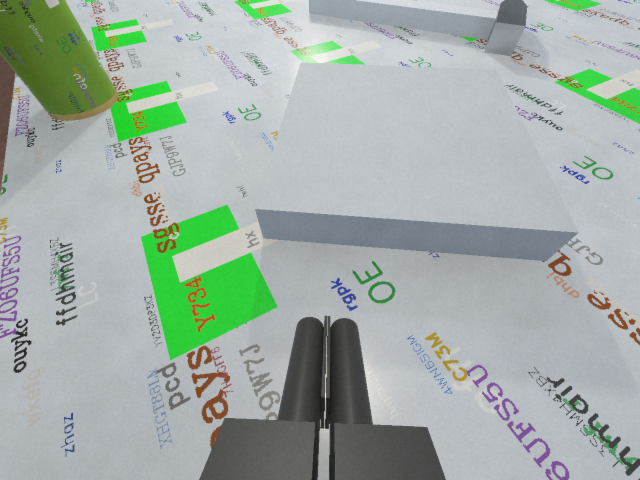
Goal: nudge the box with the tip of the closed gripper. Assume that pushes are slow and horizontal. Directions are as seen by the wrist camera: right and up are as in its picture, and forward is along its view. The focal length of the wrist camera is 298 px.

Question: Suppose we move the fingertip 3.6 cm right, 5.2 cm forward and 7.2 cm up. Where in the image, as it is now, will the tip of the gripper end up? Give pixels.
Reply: (386, 178)

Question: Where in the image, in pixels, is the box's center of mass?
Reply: (397, 140)

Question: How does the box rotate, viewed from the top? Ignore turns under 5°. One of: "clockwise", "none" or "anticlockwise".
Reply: none

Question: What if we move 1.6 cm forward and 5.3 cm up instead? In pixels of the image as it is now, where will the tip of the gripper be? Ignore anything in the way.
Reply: (326, 203)

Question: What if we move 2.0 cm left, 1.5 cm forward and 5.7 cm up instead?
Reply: (283, 194)

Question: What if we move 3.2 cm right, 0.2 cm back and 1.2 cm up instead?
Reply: (406, 299)

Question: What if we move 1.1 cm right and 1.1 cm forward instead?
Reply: (351, 319)

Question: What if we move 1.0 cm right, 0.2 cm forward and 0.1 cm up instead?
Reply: (350, 324)

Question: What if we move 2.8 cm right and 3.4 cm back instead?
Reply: (425, 361)
